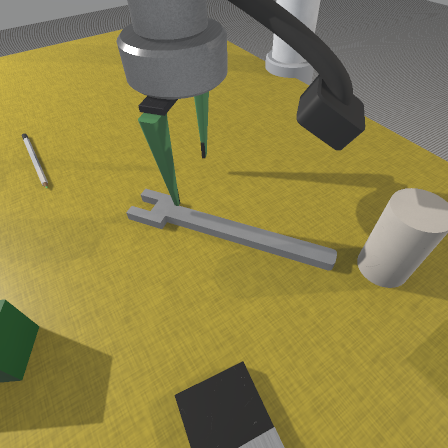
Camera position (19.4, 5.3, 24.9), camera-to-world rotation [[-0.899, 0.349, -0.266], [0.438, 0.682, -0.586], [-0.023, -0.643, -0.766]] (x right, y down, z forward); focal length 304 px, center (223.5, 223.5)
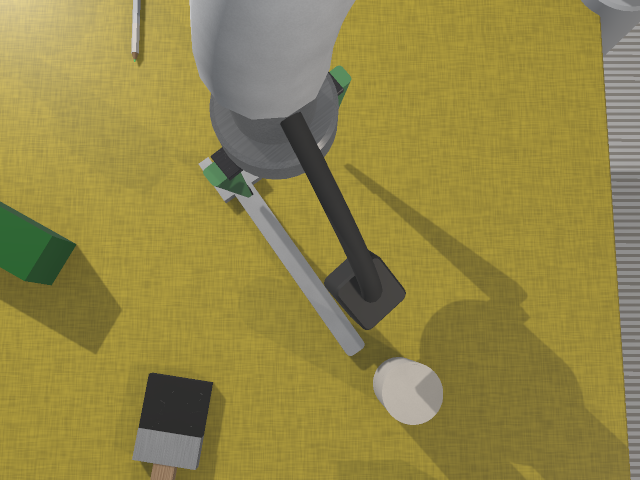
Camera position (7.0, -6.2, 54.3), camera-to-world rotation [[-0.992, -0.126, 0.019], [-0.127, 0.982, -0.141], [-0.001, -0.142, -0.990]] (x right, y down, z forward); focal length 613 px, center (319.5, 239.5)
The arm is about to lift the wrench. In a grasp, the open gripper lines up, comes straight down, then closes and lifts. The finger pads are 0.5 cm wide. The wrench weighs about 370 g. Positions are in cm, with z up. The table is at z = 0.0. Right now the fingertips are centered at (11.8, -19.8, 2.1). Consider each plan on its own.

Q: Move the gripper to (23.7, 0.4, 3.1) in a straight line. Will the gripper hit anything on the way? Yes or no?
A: No

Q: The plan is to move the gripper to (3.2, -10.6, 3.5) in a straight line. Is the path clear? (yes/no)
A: yes

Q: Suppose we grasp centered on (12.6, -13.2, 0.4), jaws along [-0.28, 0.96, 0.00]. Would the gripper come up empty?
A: Yes

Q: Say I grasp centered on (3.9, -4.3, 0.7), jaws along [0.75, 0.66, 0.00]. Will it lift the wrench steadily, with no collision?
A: No

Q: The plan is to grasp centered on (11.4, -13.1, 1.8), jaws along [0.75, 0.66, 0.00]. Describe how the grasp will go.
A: The fingers miss it, and close on air.

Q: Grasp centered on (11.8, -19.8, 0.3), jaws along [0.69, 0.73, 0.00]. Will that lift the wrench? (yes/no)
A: no

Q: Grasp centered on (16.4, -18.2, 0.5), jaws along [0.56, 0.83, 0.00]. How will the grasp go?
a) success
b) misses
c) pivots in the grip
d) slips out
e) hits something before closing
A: c

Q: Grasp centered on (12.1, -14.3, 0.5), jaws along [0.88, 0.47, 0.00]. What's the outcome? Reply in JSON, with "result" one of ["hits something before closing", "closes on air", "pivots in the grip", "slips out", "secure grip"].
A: {"result": "secure grip"}

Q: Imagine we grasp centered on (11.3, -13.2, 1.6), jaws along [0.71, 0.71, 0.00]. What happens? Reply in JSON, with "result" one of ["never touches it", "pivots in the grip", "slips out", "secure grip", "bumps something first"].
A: {"result": "never touches it"}

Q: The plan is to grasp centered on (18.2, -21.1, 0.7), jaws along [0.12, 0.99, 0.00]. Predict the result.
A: A finger catches its edge, and pushes it aside.

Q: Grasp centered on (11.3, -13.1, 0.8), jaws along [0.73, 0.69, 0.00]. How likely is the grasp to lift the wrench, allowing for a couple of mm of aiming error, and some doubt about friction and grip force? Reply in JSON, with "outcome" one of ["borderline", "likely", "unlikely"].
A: {"outcome": "borderline"}
